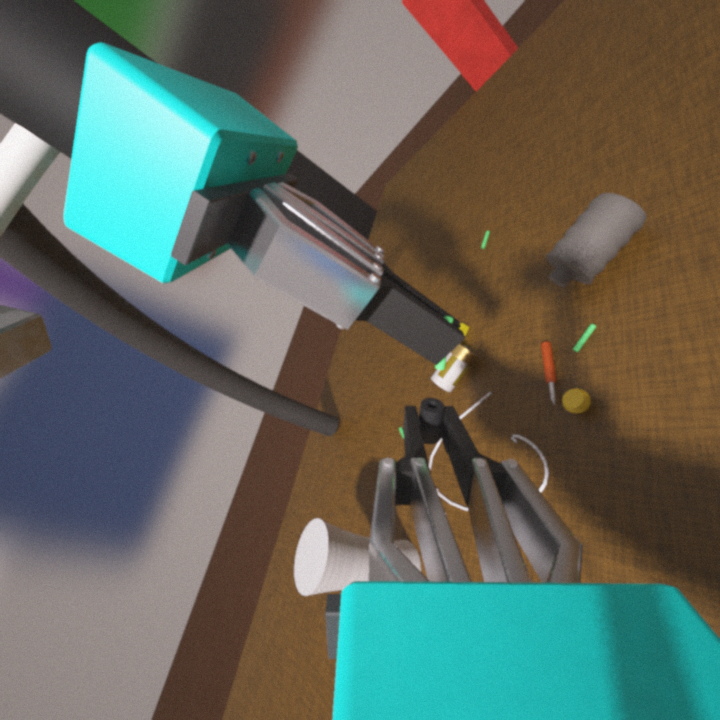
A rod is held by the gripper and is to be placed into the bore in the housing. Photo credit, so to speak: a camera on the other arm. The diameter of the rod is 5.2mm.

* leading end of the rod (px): [440, 367]
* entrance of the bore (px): [432, 404]
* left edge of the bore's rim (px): [427, 403]
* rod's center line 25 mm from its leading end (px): [446, 327]
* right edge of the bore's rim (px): [437, 405]
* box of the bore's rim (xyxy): [427, 401, 437, 408]
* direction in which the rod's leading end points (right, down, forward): [-0.01, 0.85, 0.52]
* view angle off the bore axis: 51°
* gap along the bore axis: 28 mm
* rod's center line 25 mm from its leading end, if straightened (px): [446, 327]
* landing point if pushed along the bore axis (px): [434, 405]
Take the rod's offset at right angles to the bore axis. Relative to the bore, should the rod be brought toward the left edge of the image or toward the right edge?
It should be brought toward the left edge.
